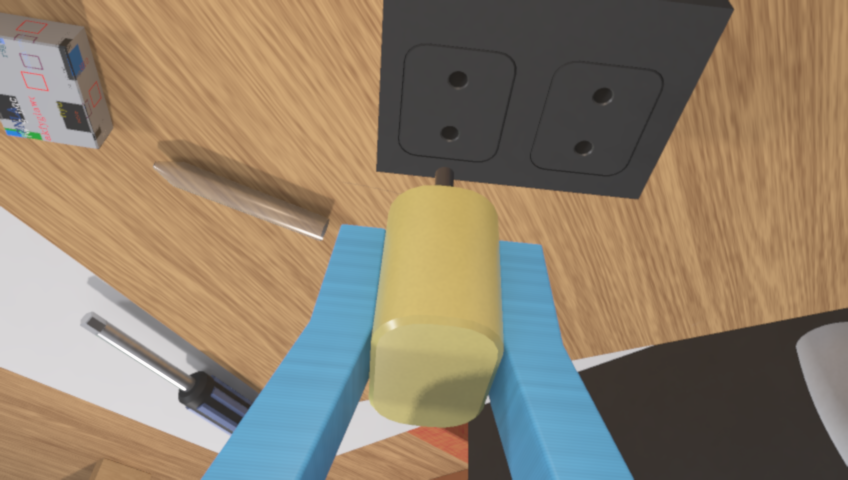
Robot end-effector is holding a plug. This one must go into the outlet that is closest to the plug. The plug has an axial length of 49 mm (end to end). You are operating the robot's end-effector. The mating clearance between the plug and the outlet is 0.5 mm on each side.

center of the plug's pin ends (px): (440, 201)
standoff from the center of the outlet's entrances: 0.0426 m
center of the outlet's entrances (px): (454, 108)
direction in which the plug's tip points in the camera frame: [0.05, -0.74, 0.67]
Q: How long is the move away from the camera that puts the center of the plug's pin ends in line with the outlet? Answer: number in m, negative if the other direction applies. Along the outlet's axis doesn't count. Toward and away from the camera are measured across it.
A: 0.0021
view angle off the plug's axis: 44°
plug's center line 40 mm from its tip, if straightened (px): (433, 340)
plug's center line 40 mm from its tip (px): (433, 340)
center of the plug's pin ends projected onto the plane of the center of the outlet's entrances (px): (445, 101)
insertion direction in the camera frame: [0.05, -0.74, 0.67]
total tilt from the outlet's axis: 0°
